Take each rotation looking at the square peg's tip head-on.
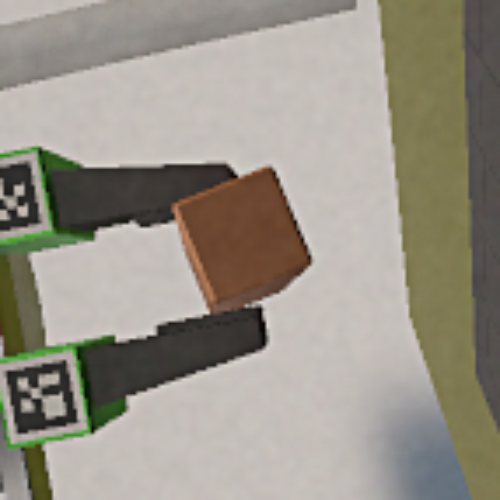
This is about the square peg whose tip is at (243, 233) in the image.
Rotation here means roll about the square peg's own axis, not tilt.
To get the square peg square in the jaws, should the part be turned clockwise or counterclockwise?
clockwise
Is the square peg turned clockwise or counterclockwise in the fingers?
counterclockwise
